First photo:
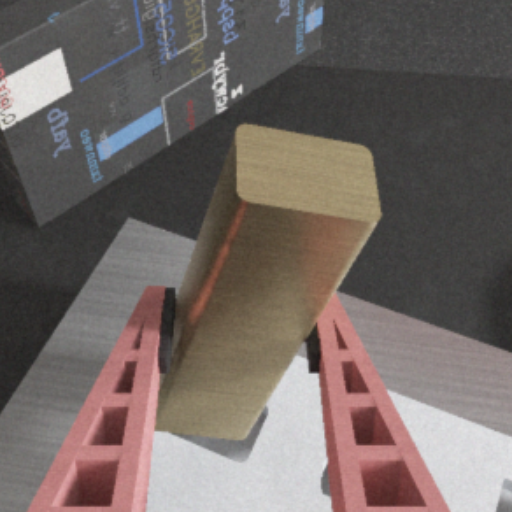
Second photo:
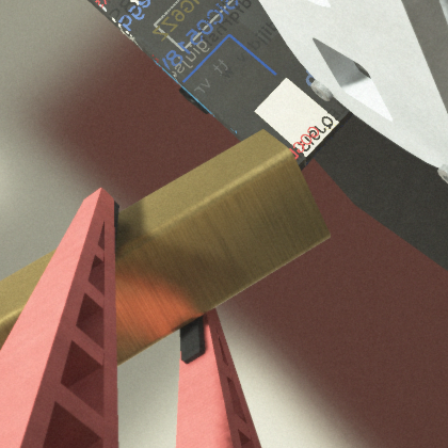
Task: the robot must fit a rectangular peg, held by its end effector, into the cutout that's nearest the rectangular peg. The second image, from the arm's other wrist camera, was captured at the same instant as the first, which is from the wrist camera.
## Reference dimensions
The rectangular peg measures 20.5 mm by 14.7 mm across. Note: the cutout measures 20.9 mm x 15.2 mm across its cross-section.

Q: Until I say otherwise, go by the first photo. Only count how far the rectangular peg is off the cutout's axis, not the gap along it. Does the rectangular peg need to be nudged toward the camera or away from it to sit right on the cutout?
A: Away from it
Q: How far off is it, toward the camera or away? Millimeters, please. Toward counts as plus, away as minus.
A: +6 mm
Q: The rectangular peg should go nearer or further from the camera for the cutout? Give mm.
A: Further, 6 mm.
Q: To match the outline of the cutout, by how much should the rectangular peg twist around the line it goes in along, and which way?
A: Clockwise, 24°.
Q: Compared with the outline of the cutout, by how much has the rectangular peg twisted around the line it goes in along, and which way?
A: Anticlockwise, 24°.
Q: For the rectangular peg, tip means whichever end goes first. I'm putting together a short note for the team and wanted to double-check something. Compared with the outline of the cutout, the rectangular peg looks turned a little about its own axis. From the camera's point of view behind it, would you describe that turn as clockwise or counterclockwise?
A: Counterclockwise
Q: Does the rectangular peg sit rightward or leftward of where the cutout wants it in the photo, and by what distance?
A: Leftward, 3 mm
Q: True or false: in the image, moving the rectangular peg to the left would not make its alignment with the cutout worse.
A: False
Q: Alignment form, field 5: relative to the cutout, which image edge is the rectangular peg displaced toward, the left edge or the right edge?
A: Left edge
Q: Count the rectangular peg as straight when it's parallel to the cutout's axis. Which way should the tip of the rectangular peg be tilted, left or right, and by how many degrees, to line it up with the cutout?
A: Right, 17 degrees
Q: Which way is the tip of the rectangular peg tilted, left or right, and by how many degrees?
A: Left, 17 degrees
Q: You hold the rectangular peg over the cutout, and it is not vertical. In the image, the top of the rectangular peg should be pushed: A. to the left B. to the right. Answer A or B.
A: A
